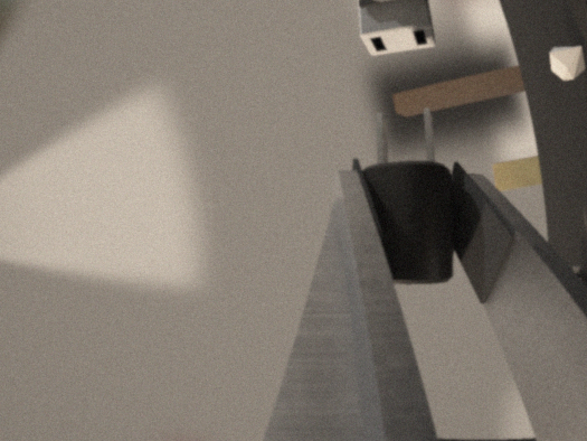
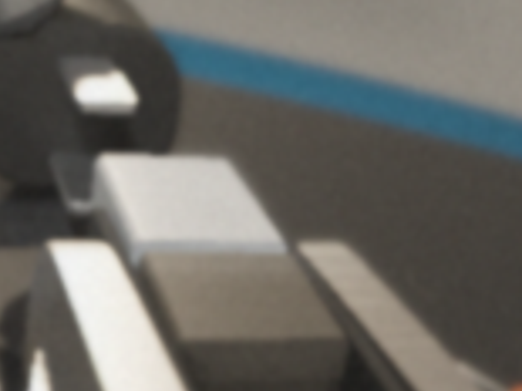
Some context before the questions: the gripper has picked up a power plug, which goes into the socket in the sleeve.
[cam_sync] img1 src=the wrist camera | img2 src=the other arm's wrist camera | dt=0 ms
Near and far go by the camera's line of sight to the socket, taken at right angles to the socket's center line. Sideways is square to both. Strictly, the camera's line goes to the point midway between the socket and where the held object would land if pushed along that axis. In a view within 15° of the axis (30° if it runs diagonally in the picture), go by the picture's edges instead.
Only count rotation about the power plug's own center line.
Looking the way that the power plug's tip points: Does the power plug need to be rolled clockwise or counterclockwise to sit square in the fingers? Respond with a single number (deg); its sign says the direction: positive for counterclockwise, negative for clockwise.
-27

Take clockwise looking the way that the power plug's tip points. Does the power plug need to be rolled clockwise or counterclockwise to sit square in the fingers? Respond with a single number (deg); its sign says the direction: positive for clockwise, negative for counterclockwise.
27

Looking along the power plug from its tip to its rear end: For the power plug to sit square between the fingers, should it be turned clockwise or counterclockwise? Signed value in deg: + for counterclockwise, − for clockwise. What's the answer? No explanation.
27

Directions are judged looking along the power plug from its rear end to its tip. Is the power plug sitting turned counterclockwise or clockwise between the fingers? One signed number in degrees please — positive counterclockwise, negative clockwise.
27
